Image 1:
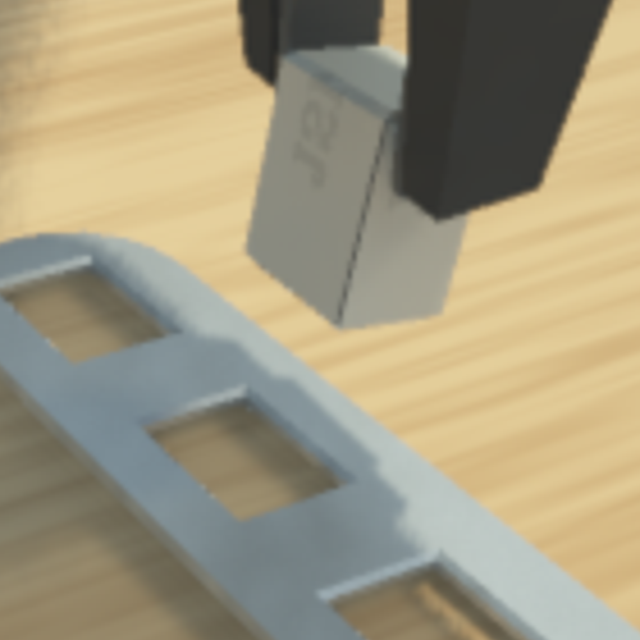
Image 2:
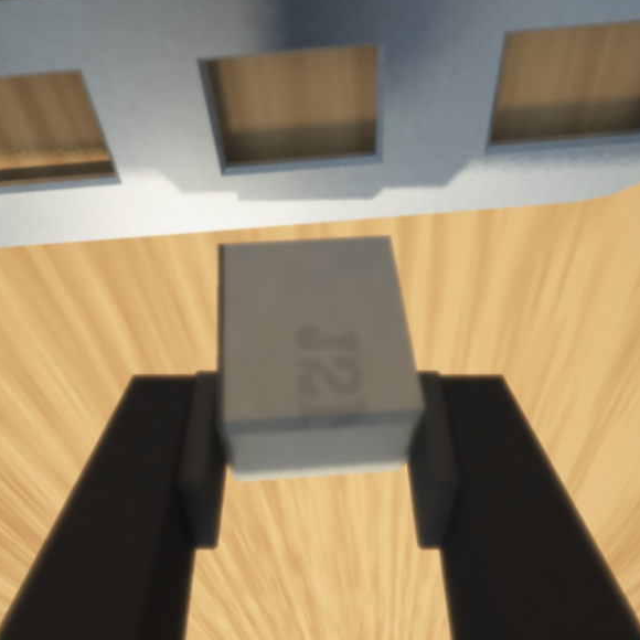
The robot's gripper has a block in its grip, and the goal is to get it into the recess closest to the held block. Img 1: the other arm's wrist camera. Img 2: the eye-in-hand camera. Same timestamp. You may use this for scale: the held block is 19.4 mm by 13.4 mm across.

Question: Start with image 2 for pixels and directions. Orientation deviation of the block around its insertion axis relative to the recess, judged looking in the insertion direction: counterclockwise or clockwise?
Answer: clockwise

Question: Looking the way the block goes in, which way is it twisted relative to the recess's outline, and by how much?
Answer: Clockwise, 4°

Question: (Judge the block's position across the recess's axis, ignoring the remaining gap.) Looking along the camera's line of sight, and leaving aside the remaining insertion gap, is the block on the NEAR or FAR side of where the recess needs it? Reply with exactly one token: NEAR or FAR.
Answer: FAR

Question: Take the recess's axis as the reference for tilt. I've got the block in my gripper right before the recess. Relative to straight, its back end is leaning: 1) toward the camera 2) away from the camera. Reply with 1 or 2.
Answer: 2

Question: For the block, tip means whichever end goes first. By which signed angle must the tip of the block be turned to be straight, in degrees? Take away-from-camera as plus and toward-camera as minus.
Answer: +6°

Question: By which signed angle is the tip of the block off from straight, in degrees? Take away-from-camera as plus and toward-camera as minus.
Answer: -6°

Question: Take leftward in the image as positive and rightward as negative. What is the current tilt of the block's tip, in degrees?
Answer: 2°
